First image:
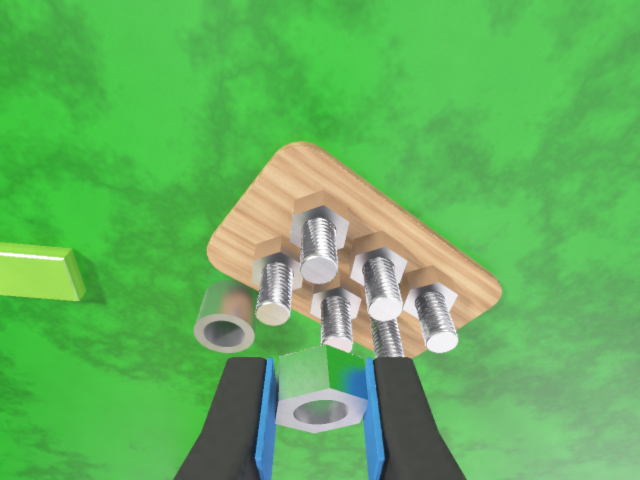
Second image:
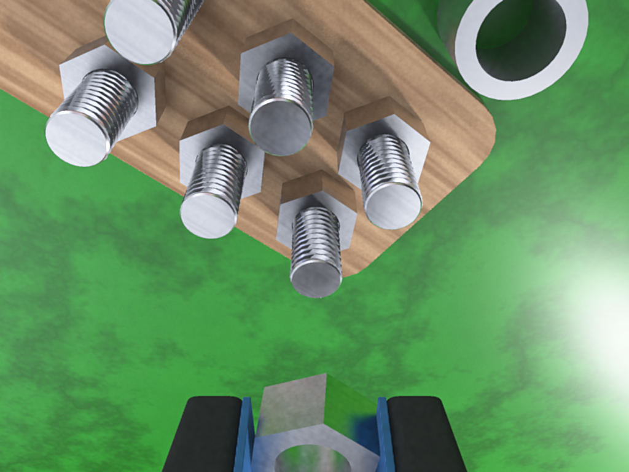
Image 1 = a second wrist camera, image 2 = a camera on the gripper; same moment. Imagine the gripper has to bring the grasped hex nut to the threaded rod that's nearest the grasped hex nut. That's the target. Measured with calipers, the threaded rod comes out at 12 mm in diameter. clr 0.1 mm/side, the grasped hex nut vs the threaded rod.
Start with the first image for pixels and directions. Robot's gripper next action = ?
Swing the grasped hex nut's tail end 4° to the left and 6° toward the viewer, pivoting on its leading end. Then slide it straight on.
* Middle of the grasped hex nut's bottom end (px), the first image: (318, 369)
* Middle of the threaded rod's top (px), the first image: (318, 270)
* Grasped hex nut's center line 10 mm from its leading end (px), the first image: (321, 411)
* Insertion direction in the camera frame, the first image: [0.00, -0.61, 0.79]
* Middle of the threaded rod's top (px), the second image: (316, 280)
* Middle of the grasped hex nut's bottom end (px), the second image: (316, 416)
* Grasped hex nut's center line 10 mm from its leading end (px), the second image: (312, 468)
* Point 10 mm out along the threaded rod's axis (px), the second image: (316, 312)
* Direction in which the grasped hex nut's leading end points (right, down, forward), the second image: [0.07, -0.53, 0.85]
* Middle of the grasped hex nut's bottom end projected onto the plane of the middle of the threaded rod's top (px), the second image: (316, 280)
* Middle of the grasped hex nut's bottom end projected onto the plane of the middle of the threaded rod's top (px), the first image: (318, 270)
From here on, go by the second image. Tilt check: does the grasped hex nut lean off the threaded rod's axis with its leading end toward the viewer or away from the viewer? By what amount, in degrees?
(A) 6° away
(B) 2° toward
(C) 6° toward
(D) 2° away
A
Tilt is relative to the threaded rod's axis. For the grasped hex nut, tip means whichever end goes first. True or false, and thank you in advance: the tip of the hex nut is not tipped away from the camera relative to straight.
False
